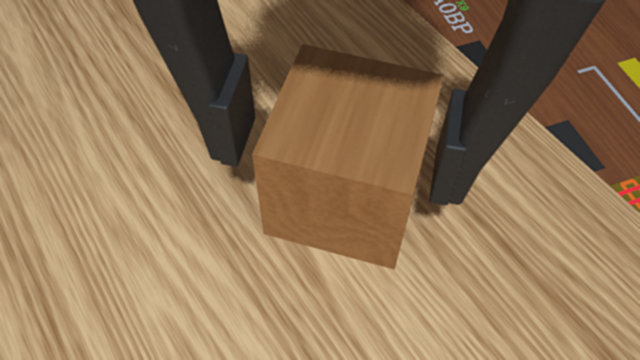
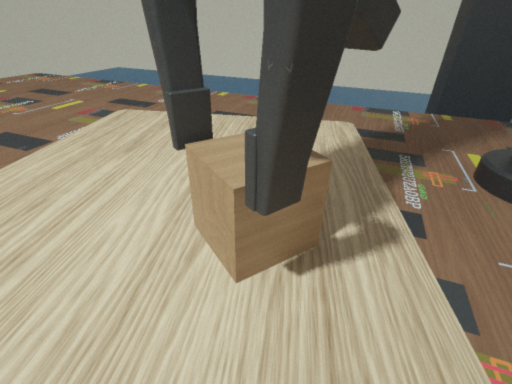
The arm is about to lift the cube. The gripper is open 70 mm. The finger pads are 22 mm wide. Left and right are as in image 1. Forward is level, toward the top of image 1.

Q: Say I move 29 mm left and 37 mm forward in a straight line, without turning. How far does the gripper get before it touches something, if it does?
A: About 6 mm
